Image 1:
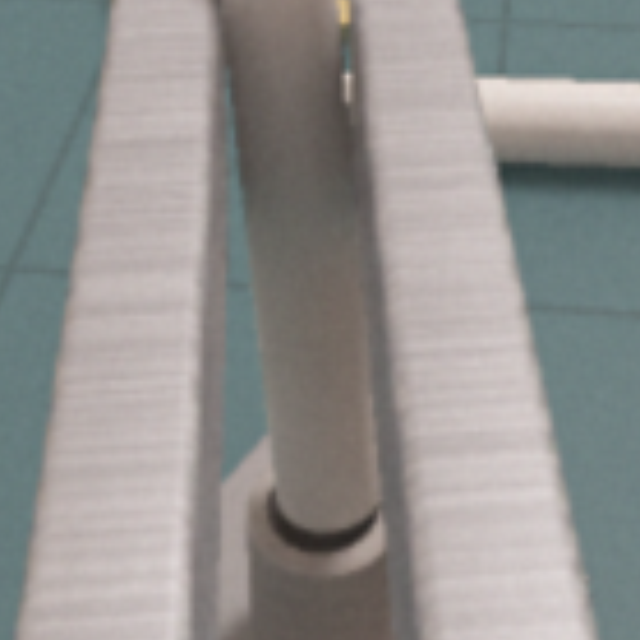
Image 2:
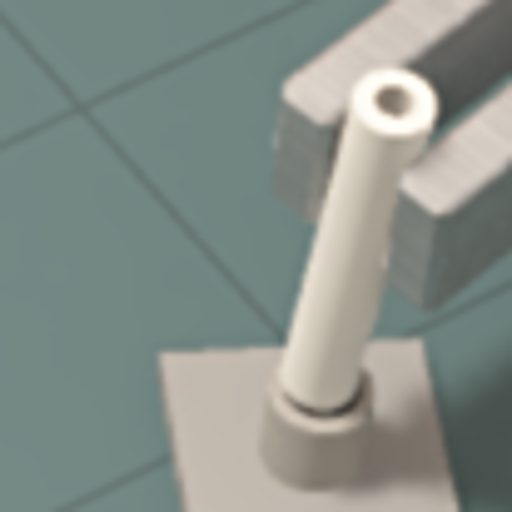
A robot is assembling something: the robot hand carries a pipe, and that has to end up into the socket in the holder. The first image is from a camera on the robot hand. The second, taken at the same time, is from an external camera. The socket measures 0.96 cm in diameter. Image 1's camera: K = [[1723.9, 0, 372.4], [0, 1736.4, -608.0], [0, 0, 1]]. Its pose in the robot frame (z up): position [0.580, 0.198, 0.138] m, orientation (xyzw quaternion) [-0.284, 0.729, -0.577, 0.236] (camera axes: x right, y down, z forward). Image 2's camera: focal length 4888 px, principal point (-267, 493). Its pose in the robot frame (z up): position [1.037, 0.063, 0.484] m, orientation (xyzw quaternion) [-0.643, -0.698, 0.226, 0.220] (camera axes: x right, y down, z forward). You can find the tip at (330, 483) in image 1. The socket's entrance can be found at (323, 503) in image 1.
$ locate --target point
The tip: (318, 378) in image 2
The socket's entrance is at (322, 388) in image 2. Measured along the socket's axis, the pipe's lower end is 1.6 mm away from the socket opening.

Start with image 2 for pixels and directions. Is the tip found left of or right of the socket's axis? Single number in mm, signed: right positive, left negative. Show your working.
Tip at (318, 378), socket at (322, 388)
Gap along the axis ≈ 1.6 mm
Pushed straight in, it lands at (317, 387)
Its miss has a component of 5.8 px left
Scale that way ≈ 8.27 px/mm
Offset = 5.8 / 8.27 = 0.7 mm
Answer: -0.7
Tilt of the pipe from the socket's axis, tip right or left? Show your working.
Tip at (318, 378)
50 mm back along its center line: (388, 124)
If it were straight, that would be at (368, 106)
The difference has a component of 23.1 px right
At about 8.9 px/mm, that's 23.1 / 8.9 = 2.6 mm
Its tail end leans asin(2.6 / 50) = 3° that way, so its tip points left
Answer: Left
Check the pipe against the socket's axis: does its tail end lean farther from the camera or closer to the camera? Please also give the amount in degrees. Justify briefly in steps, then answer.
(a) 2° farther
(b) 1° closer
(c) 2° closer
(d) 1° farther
If it were straight, the pipe would be seen about 39° from end-on
It's seen about 37° from end-on
Its tail end leans 39 - 37 = 2° closer to the camera, so its tip points farther from the camera
Answer: c
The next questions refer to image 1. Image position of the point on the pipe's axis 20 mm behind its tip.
(308, 276)
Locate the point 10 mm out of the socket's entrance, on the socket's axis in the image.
(320, 401)
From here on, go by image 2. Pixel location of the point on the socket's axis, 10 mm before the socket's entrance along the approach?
(332, 337)
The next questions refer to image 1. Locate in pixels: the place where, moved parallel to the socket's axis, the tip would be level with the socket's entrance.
(330, 499)
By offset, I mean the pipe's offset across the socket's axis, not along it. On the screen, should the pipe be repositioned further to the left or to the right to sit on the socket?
It should be repositioned further to the left.
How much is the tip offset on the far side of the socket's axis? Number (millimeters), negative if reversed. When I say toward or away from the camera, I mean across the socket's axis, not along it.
0.3
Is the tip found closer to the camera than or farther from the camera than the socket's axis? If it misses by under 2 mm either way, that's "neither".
neither
